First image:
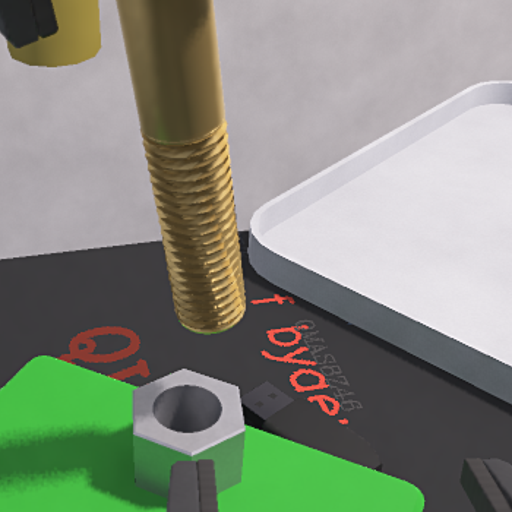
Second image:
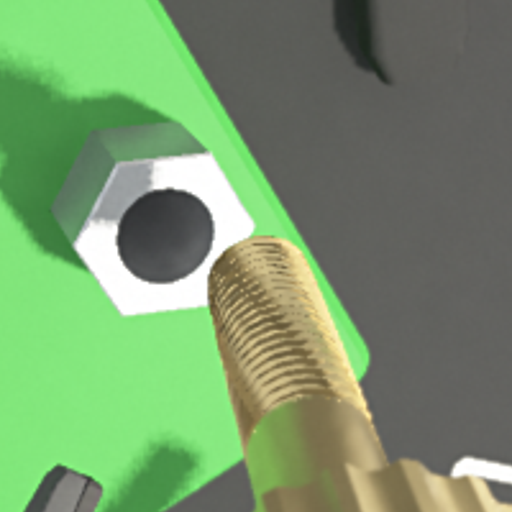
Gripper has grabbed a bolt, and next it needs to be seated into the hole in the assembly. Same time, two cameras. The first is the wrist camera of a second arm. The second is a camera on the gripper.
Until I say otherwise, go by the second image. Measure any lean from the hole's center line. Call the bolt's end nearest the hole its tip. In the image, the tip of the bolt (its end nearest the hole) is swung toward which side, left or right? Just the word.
right

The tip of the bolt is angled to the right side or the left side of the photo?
It is angled to the right side.

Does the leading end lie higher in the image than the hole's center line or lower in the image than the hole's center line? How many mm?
Higher, 1.2 mm

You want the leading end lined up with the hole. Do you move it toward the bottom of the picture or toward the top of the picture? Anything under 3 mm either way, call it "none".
none

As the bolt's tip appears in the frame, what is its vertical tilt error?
Tip tilted up

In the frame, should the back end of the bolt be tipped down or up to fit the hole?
up

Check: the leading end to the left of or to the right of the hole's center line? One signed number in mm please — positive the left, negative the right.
-5.1

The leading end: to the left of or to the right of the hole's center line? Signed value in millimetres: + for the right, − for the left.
+5.1
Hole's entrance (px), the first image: [187, 408]
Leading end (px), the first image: [211, 310]
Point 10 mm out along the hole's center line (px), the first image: [188, 366]
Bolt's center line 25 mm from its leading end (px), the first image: [192, 188]
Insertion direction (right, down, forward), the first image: [0.00, 0.76, 0.65]
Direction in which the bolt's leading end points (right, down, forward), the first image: [0.14, 0.66, 0.74]
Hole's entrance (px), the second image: [165, 236]
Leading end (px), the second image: [257, 282]
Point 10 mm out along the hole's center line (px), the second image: [189, 266]
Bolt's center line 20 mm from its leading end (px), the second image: [284, 366]
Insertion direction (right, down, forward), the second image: [-0.20, -0.41, 0.89]
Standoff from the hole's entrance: 19.2 mm
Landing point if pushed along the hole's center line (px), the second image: [206, 224]
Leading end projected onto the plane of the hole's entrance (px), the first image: [207, 394]
